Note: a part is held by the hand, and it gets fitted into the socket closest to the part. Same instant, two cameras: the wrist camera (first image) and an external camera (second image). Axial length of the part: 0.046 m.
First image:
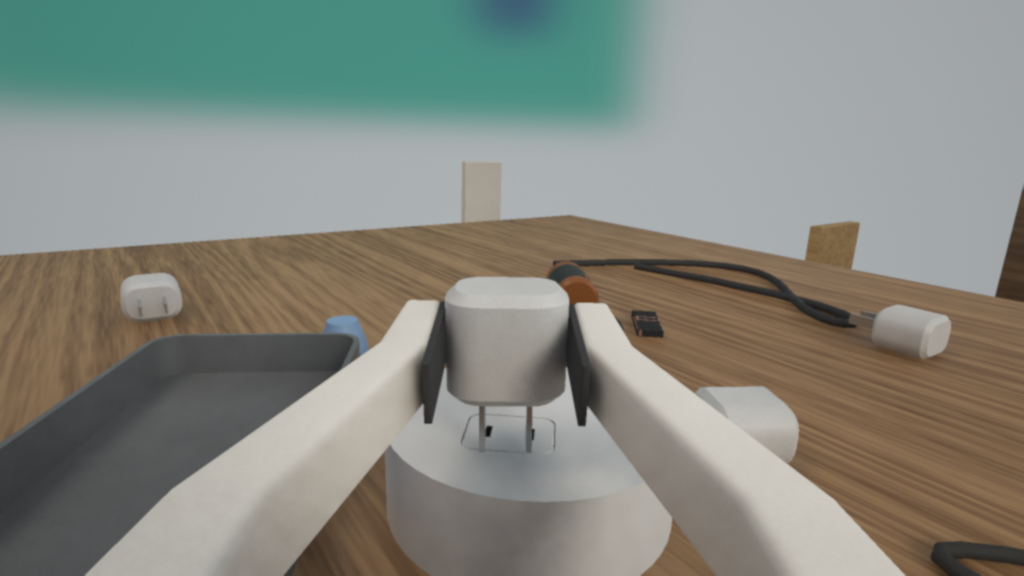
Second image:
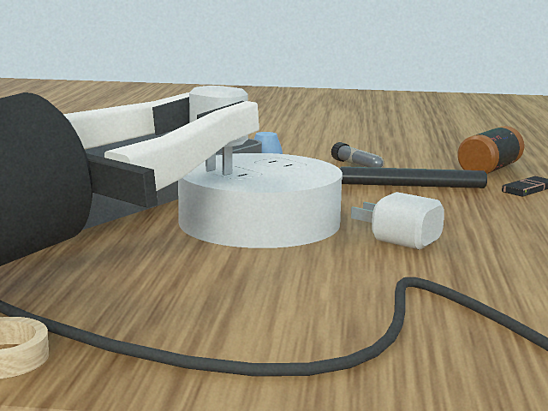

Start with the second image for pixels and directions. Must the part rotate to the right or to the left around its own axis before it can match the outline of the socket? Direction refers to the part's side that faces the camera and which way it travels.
Left
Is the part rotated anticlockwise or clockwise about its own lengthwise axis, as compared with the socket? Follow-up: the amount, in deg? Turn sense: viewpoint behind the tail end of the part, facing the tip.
5 degrees anticlockwise
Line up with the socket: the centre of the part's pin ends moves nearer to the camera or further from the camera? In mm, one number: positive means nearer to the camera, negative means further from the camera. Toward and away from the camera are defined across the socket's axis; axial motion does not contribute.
-7.3
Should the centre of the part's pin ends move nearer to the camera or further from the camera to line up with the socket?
Further
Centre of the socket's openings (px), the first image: x=509, y=432
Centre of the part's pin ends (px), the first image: x=505, y=447
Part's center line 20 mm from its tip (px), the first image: x=506, y=379
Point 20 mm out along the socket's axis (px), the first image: x=511, y=369
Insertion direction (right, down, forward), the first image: [-0.03, 0.97, 0.26]
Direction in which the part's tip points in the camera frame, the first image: [-0.01, 0.97, 0.25]
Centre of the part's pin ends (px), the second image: x=219, y=172
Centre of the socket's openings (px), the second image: x=235, y=172
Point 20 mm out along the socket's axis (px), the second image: x=235, y=137
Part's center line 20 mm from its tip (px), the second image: x=218, y=136
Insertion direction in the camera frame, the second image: [-0.02, 0.96, 0.28]
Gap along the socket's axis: 1.9 mm
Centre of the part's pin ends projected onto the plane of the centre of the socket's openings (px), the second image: x=219, y=176
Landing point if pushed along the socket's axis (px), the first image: x=505, y=453
